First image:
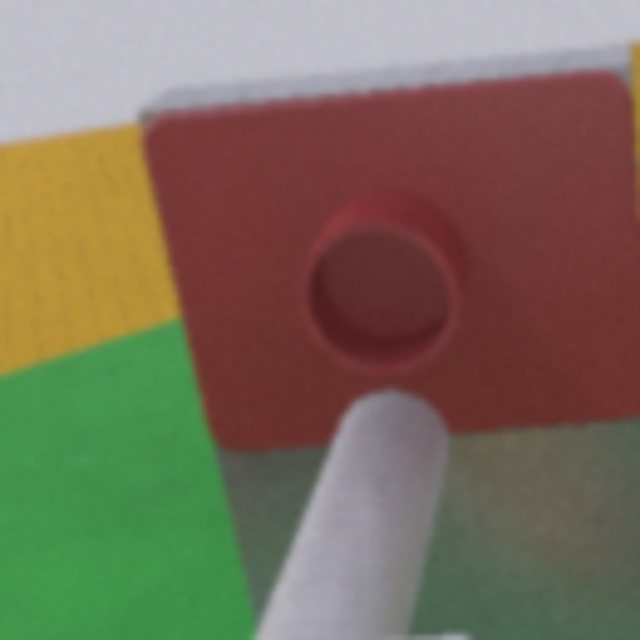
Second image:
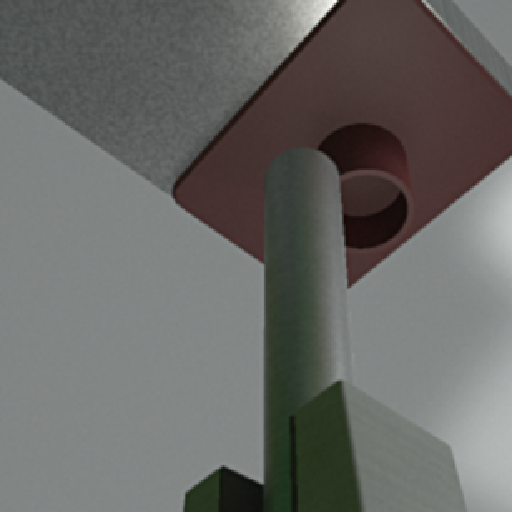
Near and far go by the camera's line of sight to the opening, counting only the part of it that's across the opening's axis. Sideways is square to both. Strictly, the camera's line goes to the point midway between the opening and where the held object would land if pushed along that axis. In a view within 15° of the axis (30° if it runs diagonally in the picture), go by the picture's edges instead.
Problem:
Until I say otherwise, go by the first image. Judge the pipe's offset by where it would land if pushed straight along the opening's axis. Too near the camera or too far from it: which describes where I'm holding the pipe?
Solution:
Too far from it.
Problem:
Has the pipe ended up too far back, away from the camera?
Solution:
Yes
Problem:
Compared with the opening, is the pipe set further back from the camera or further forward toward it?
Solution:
Further back
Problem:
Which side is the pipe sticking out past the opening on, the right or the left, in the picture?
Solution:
right
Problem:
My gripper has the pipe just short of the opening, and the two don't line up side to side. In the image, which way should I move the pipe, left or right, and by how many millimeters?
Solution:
Left, 8.1 mm
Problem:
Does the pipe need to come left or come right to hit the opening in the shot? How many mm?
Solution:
Left, 8.1 mm
